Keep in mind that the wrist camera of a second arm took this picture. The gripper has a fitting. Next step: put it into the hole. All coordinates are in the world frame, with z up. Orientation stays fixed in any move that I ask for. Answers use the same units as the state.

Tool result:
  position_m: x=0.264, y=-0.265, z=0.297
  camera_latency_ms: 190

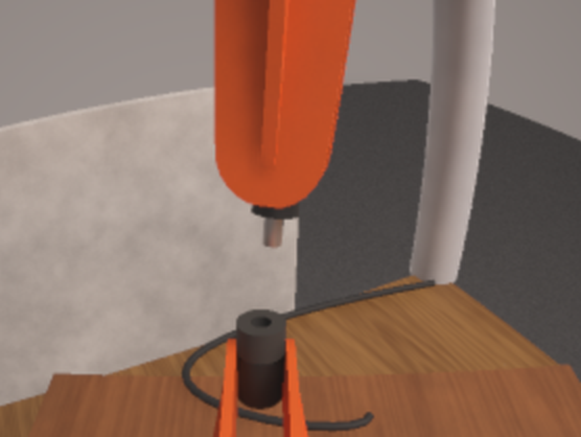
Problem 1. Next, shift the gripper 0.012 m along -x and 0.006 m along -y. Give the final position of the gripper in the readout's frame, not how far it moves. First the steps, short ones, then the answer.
Now at x=0.264, y=-0.265, z=0.297
Move by x=-0.012, y=-0.006, z=0.000
x: 0.264 - 0.012 = 0.252
y: -0.265 - 0.006 = -0.271
z: 0.297 + 0.000 = 0.297
Answer: x=0.252, y=-0.271, z=0.297
